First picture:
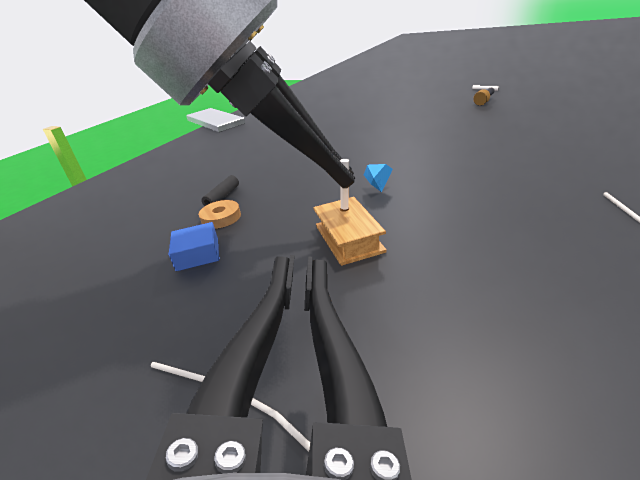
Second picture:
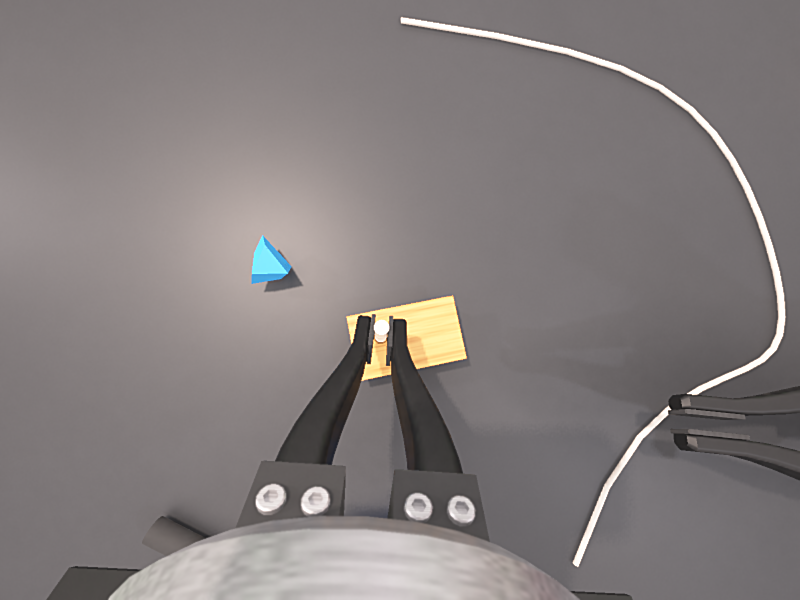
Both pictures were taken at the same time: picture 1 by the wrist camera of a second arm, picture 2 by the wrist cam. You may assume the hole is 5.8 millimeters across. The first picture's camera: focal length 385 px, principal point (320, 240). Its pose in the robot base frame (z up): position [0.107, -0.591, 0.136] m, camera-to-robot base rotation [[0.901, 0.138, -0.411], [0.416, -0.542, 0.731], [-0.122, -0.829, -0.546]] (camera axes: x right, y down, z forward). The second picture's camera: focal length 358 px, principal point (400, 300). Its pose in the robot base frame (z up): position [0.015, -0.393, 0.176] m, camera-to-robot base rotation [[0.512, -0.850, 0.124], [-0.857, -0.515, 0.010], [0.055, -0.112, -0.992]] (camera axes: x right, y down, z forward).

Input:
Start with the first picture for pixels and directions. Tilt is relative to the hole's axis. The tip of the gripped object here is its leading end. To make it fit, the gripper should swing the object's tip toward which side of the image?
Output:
Right
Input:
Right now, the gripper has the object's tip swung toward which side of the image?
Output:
Left
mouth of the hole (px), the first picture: (344, 208)
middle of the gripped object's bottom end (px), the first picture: (344, 207)
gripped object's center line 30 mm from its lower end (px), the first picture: (344, 163)
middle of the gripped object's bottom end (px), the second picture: (380, 336)
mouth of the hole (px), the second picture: (380, 336)
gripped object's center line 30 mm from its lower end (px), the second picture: (381, 328)
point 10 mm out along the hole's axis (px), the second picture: (380, 336)
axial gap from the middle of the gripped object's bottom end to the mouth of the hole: 1.1 mm
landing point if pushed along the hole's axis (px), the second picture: (380, 336)
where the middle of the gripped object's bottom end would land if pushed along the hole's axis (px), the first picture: (344, 208)
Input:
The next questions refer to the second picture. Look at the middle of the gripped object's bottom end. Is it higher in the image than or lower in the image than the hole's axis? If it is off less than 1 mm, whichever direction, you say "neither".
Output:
neither
